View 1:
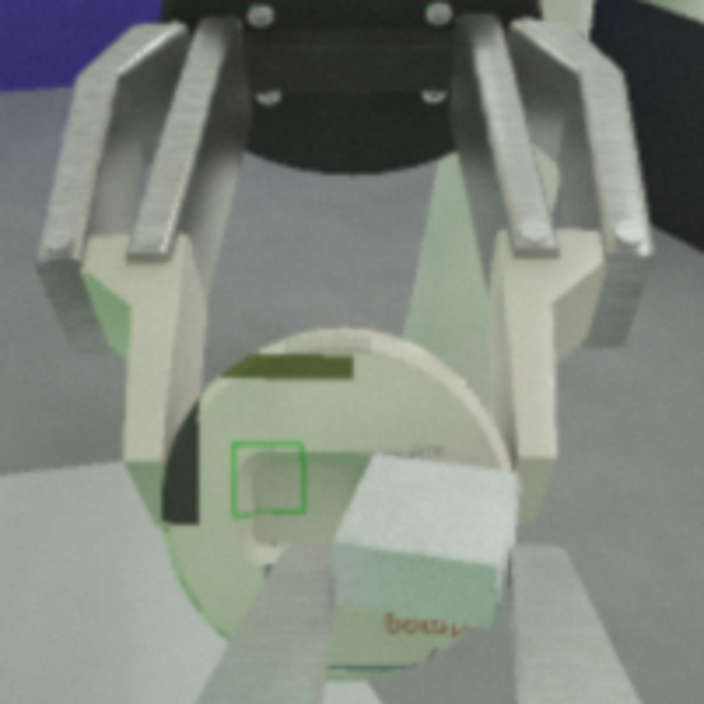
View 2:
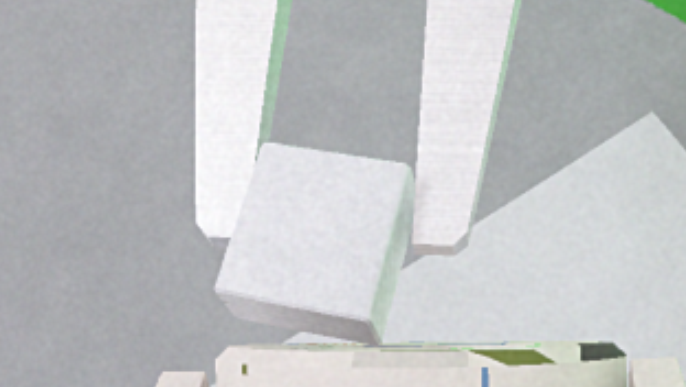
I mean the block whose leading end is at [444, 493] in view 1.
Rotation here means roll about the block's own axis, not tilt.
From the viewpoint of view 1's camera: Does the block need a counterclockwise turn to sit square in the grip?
yes
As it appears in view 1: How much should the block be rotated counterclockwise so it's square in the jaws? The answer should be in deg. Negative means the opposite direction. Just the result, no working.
3.3
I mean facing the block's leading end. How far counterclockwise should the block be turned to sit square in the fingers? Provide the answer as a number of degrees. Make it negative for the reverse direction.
-3.3
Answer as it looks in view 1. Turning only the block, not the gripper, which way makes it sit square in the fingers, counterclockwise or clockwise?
counterclockwise
